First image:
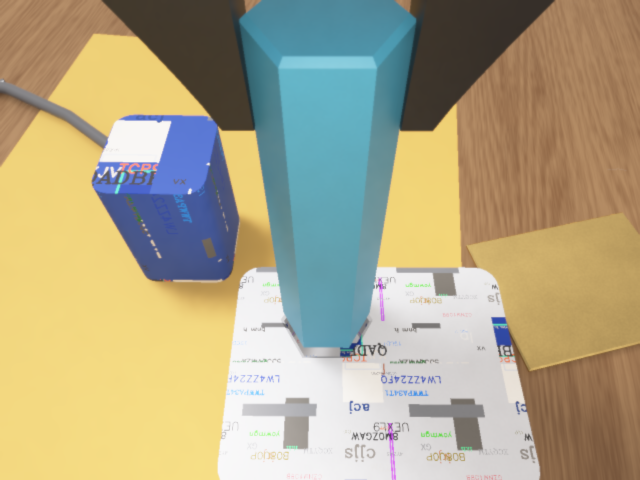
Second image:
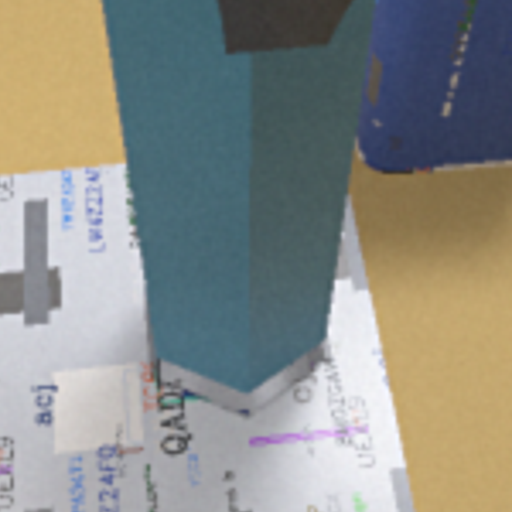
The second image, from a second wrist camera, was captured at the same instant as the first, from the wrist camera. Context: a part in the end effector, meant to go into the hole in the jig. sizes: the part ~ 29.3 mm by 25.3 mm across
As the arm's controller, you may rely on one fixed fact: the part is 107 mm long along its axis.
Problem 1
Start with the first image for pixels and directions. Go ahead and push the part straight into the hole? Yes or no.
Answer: Yes. It's lined up and straight, so slide it straight in.
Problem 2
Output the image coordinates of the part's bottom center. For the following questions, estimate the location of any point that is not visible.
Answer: (326, 313)
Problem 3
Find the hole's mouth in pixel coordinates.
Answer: (326, 319)
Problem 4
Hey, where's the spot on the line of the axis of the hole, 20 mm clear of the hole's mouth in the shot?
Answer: (326, 291)
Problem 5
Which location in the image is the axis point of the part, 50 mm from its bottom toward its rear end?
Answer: (326, 225)
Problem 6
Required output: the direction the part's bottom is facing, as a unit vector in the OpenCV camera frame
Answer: [0.00, 0.57, 0.82]
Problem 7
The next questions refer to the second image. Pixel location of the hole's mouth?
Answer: (235, 321)
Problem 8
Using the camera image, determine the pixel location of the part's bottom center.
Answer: (236, 307)
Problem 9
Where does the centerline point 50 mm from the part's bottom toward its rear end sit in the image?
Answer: (234, 108)
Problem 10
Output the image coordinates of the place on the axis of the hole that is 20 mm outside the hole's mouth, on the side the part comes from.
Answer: (235, 257)
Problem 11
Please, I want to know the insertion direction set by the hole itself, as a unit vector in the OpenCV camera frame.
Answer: [0.01, 0.57, 0.82]
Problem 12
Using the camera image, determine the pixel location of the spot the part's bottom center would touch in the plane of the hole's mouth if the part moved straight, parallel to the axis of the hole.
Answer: (236, 320)
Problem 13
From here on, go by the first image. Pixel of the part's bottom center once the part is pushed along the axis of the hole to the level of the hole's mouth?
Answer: (326, 319)
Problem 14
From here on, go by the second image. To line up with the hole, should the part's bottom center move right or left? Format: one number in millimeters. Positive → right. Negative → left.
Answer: -0.1
